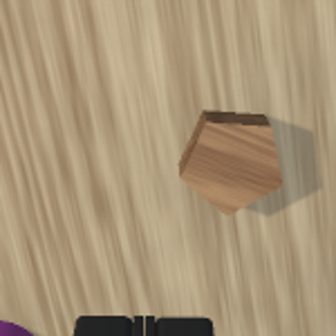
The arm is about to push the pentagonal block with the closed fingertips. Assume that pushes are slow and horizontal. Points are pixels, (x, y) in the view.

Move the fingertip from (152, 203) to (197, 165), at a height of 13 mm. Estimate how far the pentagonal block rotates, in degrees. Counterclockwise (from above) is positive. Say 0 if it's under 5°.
-25
